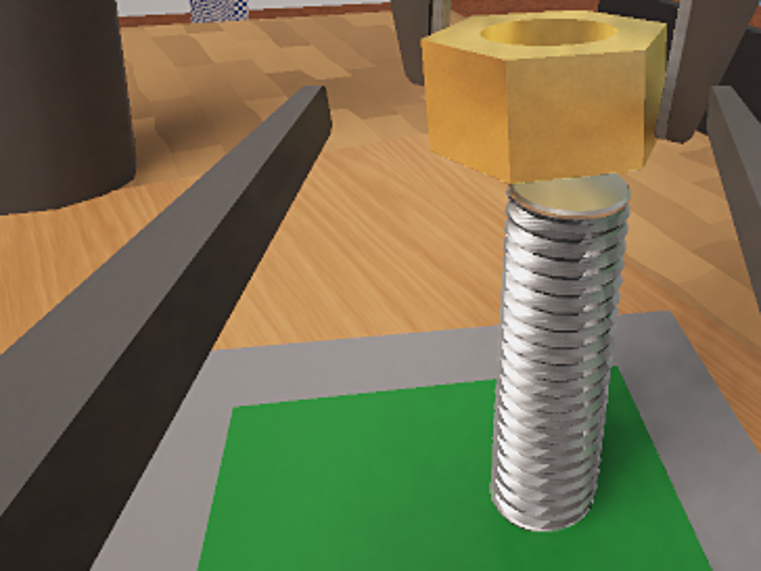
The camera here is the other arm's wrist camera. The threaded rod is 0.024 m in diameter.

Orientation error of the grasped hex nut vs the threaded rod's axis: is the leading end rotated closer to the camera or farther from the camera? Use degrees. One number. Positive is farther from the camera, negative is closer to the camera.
-2.4
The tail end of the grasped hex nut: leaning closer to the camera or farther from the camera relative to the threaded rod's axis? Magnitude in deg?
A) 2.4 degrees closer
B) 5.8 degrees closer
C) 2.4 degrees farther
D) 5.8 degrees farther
C
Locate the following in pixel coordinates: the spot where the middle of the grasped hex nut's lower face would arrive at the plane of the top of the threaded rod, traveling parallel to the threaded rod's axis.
(548, 178)
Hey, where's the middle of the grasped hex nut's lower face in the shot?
(551, 140)
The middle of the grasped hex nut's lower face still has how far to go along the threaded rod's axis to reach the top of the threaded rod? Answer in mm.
7.9 mm
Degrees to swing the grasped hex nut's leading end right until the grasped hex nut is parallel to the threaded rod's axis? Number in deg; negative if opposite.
-5.4
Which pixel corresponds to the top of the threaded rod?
(570, 183)
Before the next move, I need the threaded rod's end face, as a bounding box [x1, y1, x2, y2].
[512, 160, 627, 210]
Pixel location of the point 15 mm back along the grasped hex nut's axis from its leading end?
(549, 61)
